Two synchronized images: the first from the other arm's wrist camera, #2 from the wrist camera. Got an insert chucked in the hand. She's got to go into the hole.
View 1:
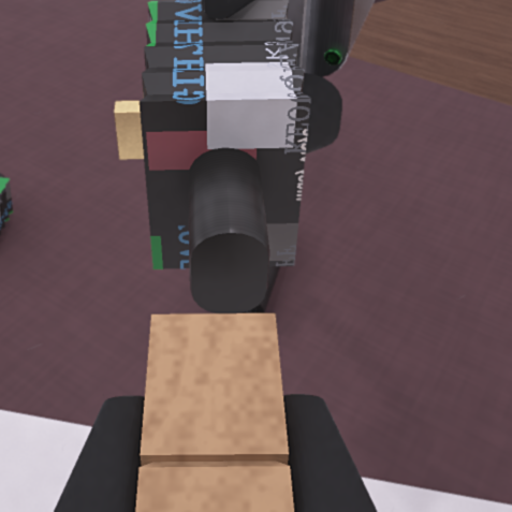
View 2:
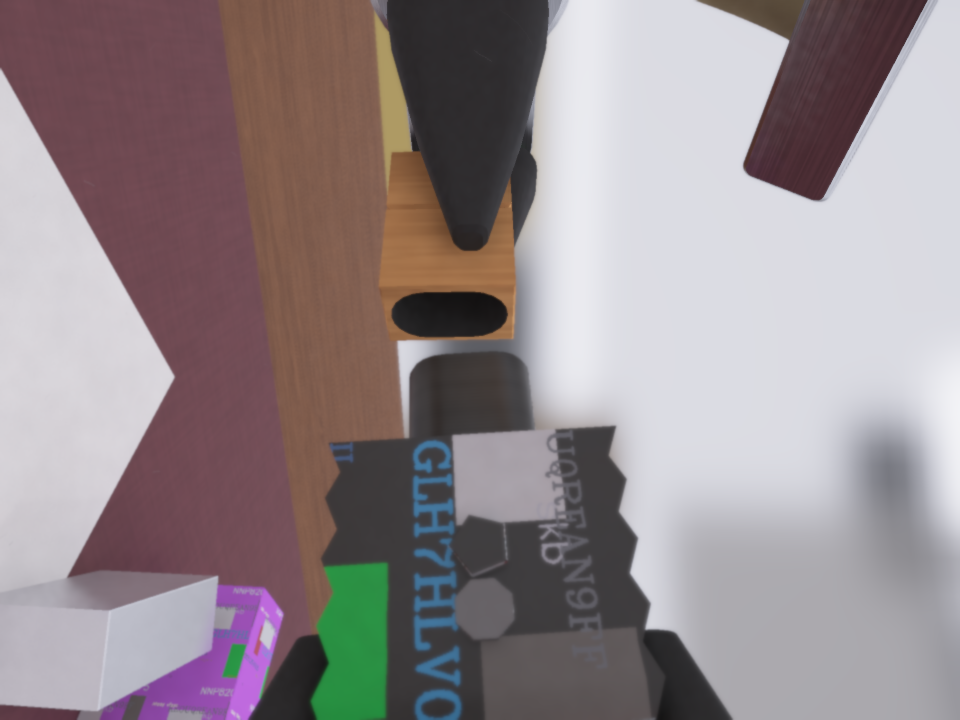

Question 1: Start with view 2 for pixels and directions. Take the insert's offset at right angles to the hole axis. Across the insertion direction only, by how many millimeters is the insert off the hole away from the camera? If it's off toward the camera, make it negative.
-2.8 mm
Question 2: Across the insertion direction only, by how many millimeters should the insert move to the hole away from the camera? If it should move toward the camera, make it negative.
+2.8 mm
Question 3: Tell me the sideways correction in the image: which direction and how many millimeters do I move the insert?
Left, 3.6 mm
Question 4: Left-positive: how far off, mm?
-3.6 mm
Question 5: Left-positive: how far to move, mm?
3.6 mm
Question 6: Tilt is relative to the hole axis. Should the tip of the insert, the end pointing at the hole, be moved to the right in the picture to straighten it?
Yes
